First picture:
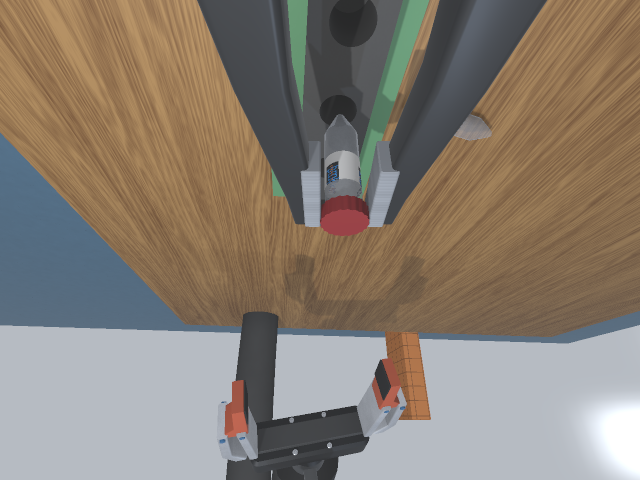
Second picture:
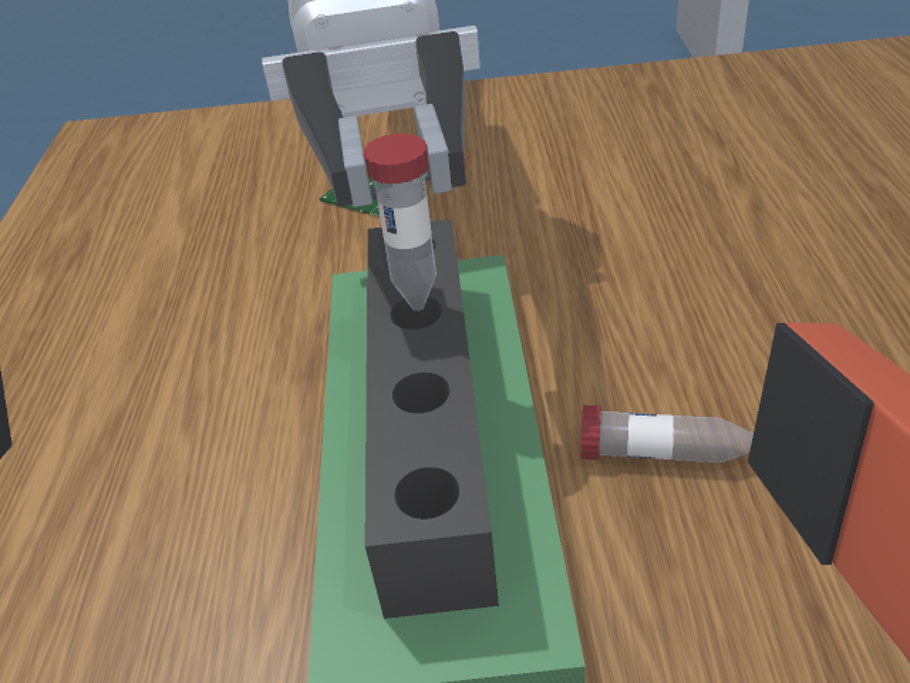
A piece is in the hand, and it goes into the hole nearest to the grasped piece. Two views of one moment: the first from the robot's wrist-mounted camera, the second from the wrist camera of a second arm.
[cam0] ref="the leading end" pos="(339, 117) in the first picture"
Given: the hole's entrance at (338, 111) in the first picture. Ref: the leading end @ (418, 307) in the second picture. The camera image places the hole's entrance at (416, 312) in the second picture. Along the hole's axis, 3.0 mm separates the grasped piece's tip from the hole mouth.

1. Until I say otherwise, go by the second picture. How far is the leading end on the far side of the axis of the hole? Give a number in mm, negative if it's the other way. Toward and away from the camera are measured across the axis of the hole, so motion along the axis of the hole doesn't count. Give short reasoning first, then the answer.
The second picture: leading end at (418, 307), hole at (416, 312)
The first picture: leading end at (339, 117), hole at (338, 111)
Let g be the gap along the axis, d the offset away from the second picture's camera, and s the offset to the right in the second picture
s ≈ 0.9 mm
In the second picture it looks 1.7 mm out along the axis: 0.78 g + 0.63 d = 1.7
In the first picture it looks 2.8 mm out along the axis: 0.62 g - 0.78 d + 0.09 s = 2.8
Solving: g = 3.0 mm, d = -1.1 mm
Final answer: -1.1
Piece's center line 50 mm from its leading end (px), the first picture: (343, 195)
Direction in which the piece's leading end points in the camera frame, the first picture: [0.00, -0.87, 0.50]
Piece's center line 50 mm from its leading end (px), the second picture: (400, 189)
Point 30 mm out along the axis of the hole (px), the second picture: (406, 245)
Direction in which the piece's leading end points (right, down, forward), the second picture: [0.09, 0.75, 0.65]
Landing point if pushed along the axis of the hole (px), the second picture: (418, 313)
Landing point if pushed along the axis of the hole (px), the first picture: (339, 113)
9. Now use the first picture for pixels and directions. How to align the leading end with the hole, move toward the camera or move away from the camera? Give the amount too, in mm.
Toward, 1.2 mm
